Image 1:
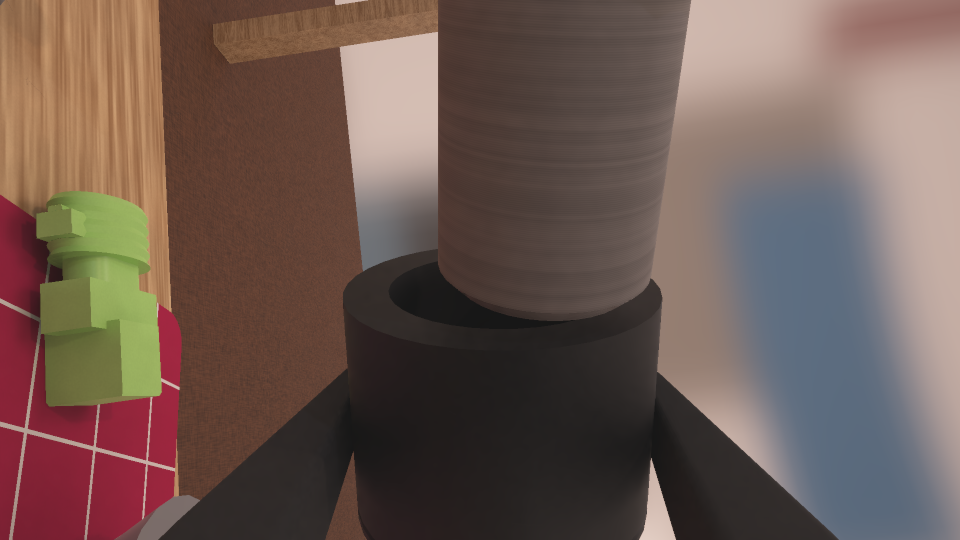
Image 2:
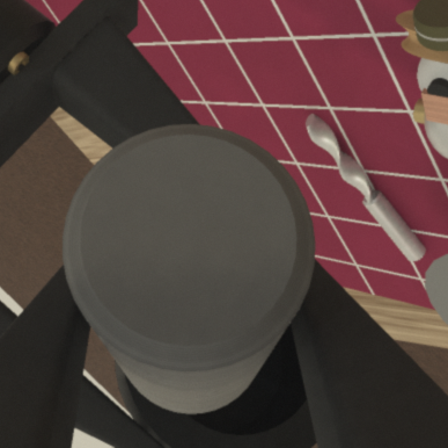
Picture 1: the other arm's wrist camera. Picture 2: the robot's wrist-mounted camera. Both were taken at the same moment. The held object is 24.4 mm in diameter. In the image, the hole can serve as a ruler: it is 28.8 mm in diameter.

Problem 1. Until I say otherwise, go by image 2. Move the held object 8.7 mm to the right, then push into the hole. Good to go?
Not yet. Tilt the held object's back end 7 deg to the right and 3 deg toward the bottom of the picture, pivoting on its tip. Then make that move, and guide it straight in.
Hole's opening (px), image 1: (501, 286)
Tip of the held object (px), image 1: (542, 277)
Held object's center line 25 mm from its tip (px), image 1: (558, 56)
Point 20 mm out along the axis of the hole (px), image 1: (501, 128)
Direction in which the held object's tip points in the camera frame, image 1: [-0.03, 0.91, 0.42]
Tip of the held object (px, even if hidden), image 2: (190, 337)
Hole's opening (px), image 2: (238, 345)
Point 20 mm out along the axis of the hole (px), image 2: (262, 334)
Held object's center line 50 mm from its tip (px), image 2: (188, 268)
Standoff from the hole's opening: 3.5 mm
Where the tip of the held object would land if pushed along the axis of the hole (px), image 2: (187, 339)
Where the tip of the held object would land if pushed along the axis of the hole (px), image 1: (541, 306)
